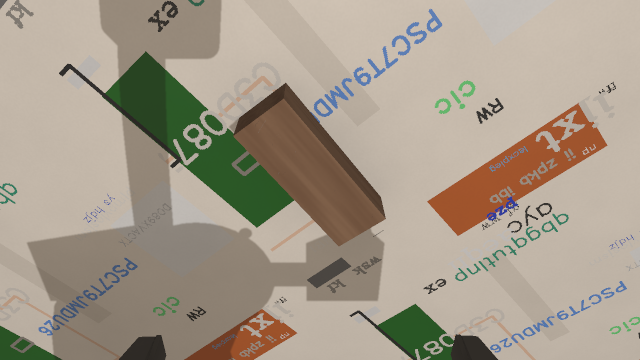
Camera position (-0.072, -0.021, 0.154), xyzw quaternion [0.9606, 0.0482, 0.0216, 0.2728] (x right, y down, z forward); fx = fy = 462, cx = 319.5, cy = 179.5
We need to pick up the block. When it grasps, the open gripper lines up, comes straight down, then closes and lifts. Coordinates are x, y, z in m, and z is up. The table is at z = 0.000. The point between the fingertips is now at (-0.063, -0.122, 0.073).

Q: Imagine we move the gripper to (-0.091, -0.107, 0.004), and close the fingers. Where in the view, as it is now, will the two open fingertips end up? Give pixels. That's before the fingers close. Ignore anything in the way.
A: (135, 159) and (341, 160)

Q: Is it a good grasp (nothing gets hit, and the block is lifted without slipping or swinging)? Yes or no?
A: No
